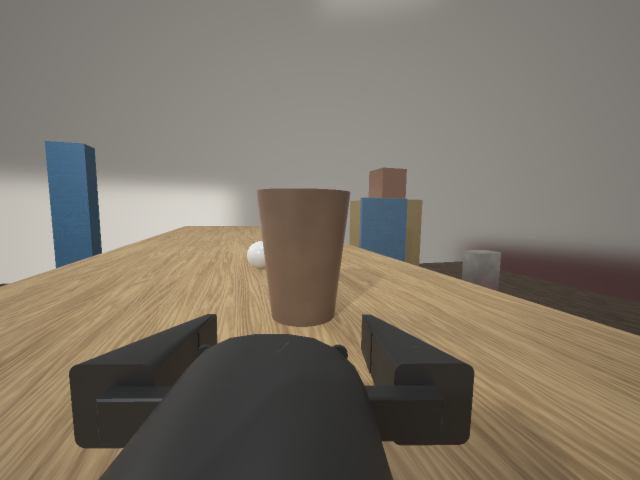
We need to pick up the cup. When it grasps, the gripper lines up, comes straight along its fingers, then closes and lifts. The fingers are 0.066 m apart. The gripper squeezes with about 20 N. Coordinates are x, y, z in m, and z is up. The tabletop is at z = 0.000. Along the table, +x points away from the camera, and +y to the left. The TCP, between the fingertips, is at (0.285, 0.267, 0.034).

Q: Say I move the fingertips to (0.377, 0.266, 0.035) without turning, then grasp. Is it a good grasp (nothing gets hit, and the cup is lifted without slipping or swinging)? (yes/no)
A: no

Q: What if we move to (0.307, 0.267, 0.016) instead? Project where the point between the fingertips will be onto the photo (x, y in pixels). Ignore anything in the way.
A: (294, 345)

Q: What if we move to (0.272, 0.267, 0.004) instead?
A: (286, 413)

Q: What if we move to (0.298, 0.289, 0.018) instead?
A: (249, 350)

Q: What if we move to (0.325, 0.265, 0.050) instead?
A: (301, 277)
